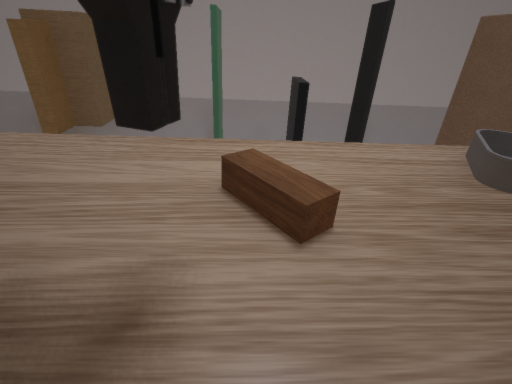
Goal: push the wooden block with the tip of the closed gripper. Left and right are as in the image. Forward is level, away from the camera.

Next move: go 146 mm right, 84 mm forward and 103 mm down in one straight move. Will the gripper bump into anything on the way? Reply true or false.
true
